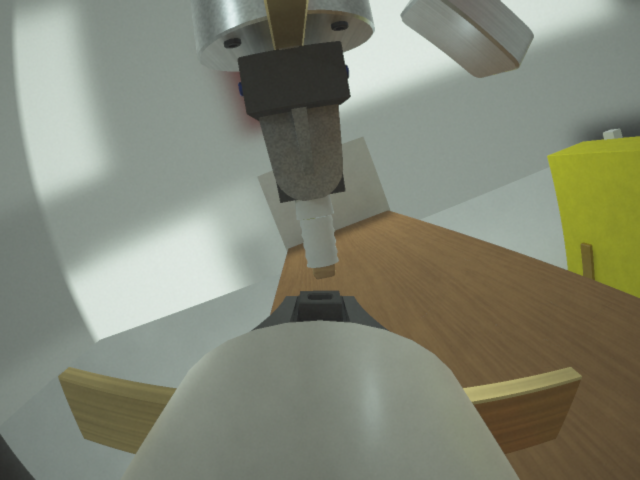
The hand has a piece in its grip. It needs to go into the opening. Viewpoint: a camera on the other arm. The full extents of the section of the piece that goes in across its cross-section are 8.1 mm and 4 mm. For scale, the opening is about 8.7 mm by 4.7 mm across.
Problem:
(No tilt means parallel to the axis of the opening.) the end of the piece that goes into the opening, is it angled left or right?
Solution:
right

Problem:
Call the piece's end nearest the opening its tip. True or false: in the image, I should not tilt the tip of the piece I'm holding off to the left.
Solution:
False

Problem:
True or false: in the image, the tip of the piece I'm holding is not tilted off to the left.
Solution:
True

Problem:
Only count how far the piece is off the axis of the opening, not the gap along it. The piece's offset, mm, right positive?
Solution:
2 mm

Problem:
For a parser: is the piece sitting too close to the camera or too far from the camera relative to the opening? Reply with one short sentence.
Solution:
It is too far from the camera.
